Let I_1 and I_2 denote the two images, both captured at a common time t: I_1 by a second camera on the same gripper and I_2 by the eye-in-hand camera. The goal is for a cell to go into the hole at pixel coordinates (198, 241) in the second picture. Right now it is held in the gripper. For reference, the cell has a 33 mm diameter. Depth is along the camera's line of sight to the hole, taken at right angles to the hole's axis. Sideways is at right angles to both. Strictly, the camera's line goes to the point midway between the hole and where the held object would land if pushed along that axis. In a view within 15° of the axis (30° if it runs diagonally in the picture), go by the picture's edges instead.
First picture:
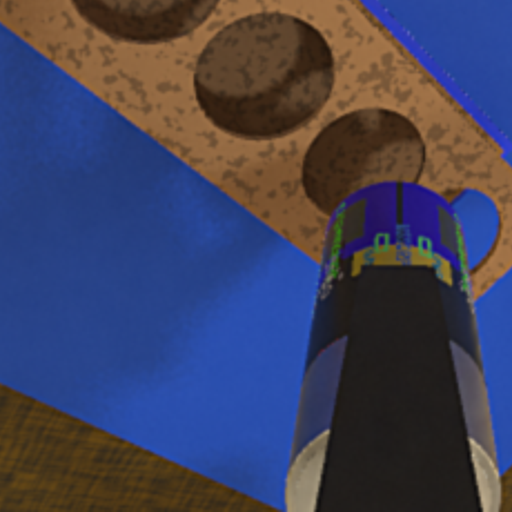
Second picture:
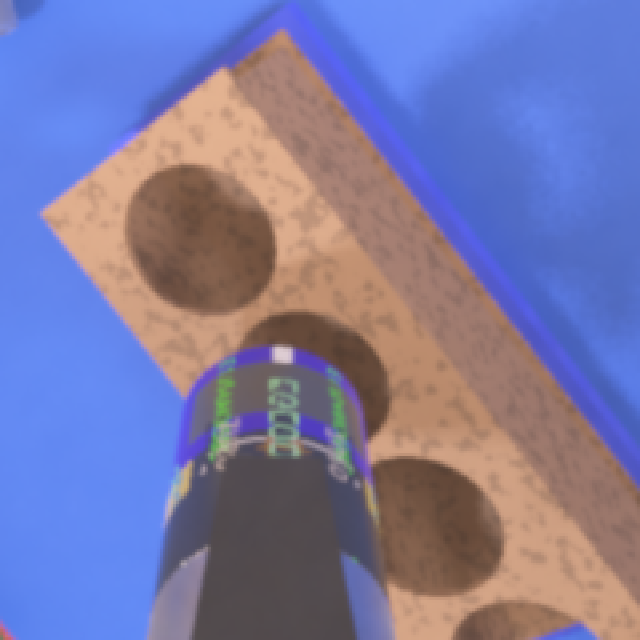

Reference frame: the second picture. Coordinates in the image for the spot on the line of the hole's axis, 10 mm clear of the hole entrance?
[179, 262]
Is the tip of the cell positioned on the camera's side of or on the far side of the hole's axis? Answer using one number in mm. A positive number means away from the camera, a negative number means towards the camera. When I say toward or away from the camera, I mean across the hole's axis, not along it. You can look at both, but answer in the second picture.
7.7
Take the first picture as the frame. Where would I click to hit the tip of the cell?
[394, 241]
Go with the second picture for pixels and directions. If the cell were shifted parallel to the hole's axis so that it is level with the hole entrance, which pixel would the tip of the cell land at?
[305, 357]
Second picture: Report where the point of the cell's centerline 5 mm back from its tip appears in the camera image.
[271, 443]
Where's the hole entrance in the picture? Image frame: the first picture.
[447, 239]
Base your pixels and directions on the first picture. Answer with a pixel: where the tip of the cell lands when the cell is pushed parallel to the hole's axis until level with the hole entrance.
[369, 185]
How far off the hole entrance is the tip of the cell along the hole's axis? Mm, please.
23.4 mm
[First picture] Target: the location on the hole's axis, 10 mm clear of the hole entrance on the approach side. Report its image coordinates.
[461, 262]
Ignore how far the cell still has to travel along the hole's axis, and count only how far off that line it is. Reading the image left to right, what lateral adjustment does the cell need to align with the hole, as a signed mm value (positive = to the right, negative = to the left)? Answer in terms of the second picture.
-31.4 mm
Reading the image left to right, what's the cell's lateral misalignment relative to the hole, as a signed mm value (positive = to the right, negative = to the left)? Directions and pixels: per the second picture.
+31.4 mm
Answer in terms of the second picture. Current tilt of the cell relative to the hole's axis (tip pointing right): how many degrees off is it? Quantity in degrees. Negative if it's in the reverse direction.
-16
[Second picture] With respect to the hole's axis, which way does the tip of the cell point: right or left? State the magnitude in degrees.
16° left
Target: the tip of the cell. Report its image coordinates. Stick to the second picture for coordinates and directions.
[271, 425]
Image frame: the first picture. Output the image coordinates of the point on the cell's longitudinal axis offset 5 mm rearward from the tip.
[394, 255]
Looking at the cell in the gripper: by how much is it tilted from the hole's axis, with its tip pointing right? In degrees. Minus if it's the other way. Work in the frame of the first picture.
15
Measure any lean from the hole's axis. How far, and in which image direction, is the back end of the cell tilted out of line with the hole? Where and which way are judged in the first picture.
15° to the left
